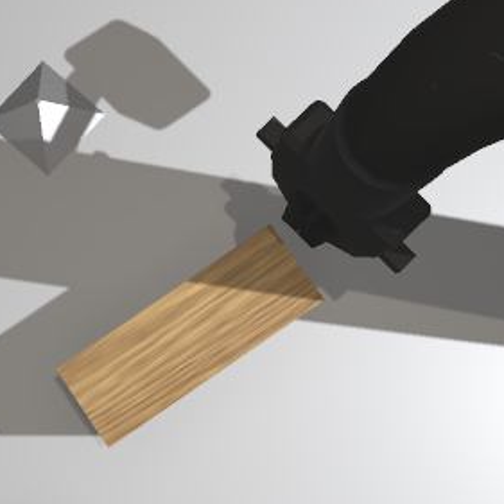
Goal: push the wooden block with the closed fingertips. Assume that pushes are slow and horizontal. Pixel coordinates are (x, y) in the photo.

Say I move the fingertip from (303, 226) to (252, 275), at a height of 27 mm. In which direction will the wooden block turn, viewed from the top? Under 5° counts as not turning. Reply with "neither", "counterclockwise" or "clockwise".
neither
